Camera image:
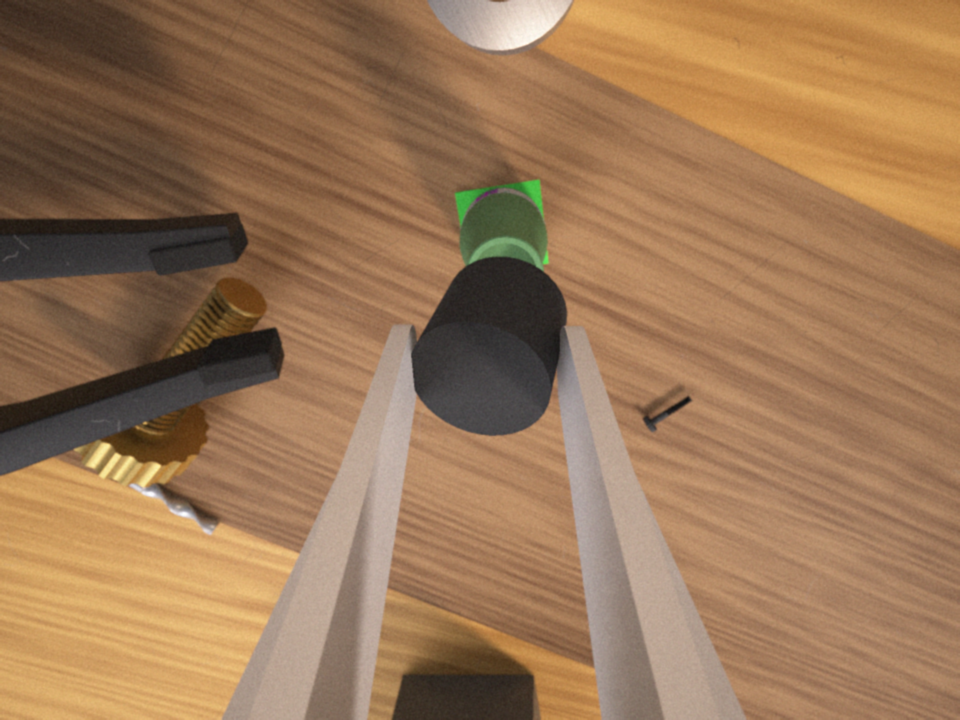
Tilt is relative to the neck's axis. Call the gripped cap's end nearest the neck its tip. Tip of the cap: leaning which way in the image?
Right

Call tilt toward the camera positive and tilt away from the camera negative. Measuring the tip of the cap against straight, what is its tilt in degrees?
+12.9°

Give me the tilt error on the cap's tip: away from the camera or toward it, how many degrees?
Toward the camera, 12.9°
